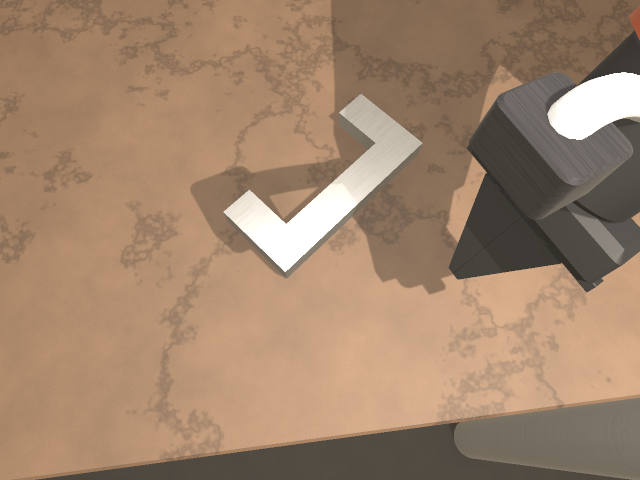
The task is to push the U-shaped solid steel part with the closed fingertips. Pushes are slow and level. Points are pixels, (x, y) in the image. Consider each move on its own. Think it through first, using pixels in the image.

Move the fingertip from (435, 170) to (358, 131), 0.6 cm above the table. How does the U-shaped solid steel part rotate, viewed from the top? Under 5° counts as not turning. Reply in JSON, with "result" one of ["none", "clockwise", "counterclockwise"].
Center of mass: (333, 188)
Looking along the push, its line passes 5.6 cm right of the center of mass.
Pushing on the right turns it counterclockwise.
Answer: {"result": "counterclockwise"}

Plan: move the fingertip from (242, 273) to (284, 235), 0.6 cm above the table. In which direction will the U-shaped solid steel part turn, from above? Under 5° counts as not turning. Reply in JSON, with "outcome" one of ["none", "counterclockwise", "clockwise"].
Center of mass: (333, 188)
Looking along the push, its line passes 0.1 cm right of the center of mass.
That leaves almost no lever to turn it.
Answer: {"outcome": "none"}

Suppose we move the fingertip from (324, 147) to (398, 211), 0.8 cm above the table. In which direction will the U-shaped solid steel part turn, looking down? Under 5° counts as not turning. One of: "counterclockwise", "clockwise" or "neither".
Center of mass: (333, 188)
Looking along the push, its line passes 2.1 cm left of the center of mass.
Pushing on the left turns it clockwise.
Answer: clockwise

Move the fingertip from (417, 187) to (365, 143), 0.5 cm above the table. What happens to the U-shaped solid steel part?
Center of mass: (333, 188)
Looking along the push, its line passes 4.8 cm right of the center of mass.
Pushing on the right turns it counterclockwise.
Answer: It slides, and turns counterclockwise by about 20° (seen from above).

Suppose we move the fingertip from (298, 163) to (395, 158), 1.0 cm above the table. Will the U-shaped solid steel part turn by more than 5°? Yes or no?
Center of mass: (333, 188)
Looking along the push, its line passes 2.3 cm left of the center of mass.
Pushing on the left turns it clockwise.
Answer: Yes

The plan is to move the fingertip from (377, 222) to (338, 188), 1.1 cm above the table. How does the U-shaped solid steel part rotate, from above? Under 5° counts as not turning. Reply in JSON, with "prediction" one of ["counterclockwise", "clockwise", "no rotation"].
Center of mass: (333, 188)
Looking along the push, its line passes 0.1 cm right of the center of mass.
That leaves almost no lever to turn it.
Answer: {"prediction": "no rotation"}

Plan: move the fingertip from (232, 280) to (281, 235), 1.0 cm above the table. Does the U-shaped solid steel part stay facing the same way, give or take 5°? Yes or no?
Center of mass: (333, 188)
The line of the push goes through the center of mass.
That leaves almost no lever to turn it.
Answer: Yes

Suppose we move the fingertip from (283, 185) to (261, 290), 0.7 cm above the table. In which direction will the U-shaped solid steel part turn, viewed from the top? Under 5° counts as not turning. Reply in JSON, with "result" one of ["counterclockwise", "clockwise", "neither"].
Center of mass: (333, 188)
Looking along the push, its line passes 3.9 cm right of the center of mass.
Pushing on the right turns it counterclockwise.
Answer: {"result": "counterclockwise"}
